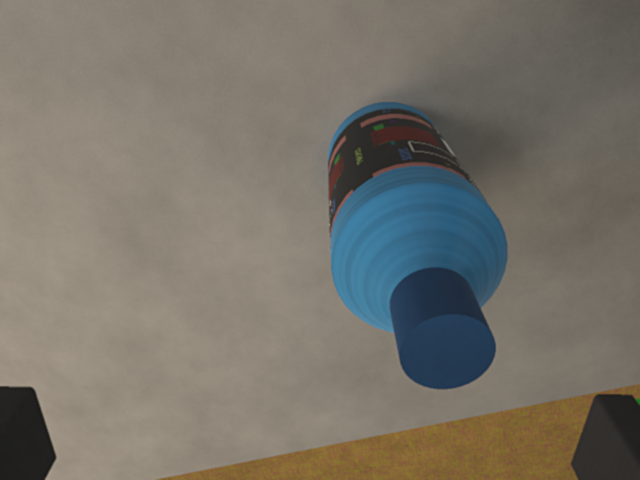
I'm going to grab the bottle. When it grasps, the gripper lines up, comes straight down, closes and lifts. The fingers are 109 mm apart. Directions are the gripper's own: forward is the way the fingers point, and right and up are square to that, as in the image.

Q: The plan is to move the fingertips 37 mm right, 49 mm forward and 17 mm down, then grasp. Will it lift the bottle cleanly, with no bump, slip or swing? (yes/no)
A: yes

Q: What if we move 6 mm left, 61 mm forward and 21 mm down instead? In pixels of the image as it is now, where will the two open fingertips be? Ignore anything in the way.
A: (130, 323) and (465, 328)

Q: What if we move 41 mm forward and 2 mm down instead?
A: (118, 313) and (513, 318)

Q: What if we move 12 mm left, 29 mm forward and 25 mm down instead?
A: (71, 407) and (467, 412)
